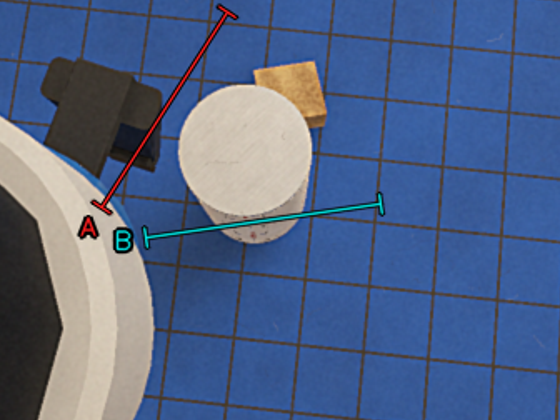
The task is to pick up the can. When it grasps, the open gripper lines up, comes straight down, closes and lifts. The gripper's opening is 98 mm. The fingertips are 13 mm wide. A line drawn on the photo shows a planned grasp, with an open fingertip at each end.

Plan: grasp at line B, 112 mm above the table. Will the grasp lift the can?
No.
